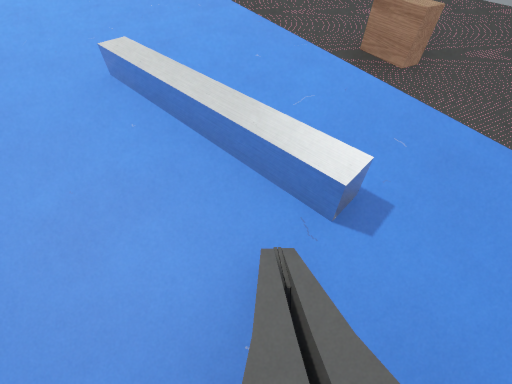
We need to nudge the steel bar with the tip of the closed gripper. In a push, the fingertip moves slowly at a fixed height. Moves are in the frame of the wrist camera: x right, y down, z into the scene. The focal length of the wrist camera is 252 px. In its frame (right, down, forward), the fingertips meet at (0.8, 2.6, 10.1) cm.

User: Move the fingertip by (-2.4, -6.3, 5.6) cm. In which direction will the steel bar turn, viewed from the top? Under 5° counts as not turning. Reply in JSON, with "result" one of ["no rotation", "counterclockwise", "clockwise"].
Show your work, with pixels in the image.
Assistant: The push goes from (277, 258) to (230, 133).
In the image, it goes mostly up.
The center of mass is at (198, 102). Projected to the push's height, it's at (200, 113).
The push's line passes right of the center of mass.
Pushing up, right of the center of mass, turns it counterclockwise.
Answer: {"result": "counterclockwise"}

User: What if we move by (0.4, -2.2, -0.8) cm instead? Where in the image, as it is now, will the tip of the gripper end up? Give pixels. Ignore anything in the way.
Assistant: (290, 204)
